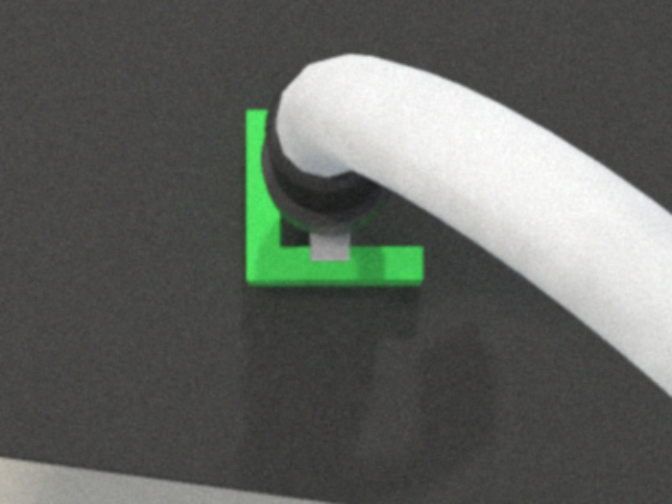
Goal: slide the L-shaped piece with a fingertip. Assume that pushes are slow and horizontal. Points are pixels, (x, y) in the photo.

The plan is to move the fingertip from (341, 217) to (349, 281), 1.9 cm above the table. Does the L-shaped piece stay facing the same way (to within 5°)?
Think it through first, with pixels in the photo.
In the photo, it goes mostly down.
The center of mass is at (304, 230).
The push's line passes right of the center of mass.
Pushing down, right of the center of mass, turns it clockwise.
Answer: No
